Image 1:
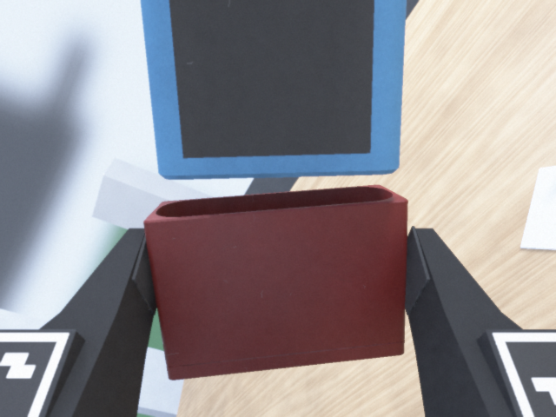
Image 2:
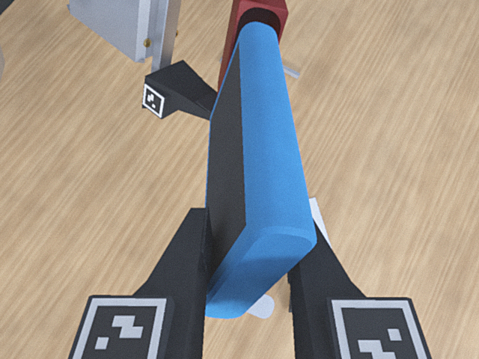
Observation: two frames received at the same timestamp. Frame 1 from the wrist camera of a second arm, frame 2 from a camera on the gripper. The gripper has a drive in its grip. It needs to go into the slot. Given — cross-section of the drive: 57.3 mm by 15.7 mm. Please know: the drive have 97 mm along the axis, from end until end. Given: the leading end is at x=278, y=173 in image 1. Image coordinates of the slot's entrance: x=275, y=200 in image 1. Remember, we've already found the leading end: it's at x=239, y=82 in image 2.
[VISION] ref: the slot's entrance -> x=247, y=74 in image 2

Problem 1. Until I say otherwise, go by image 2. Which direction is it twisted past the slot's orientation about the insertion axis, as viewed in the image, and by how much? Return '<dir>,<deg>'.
clockwise,7
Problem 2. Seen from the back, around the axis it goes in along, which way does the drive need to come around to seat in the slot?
Counterclockwise
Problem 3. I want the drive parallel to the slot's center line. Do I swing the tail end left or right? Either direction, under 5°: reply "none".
none
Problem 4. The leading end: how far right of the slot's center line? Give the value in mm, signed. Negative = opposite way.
-4
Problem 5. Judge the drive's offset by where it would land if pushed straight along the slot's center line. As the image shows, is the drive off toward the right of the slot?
No
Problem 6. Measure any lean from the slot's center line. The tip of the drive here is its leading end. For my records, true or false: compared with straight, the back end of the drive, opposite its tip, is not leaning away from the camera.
False
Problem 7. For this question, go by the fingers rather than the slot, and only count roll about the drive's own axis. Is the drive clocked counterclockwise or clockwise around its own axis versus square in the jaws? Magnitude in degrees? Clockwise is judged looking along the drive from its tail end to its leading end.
Clockwise, 21°
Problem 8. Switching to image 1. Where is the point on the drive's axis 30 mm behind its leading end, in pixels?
x=273, y=41
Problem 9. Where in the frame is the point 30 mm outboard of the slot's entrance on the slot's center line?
x=267, y=78
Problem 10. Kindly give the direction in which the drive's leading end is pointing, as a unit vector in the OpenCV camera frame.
[0.03, 0.97, 0.23]
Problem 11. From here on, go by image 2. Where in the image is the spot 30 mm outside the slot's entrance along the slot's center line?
x=249, y=111
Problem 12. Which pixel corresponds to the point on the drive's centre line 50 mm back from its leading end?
x=242, y=161
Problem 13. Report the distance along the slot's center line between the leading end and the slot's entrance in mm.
7 mm
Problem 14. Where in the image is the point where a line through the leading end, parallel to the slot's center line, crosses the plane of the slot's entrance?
x=239, y=74
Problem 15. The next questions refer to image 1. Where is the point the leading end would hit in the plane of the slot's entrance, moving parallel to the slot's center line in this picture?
x=279, y=203
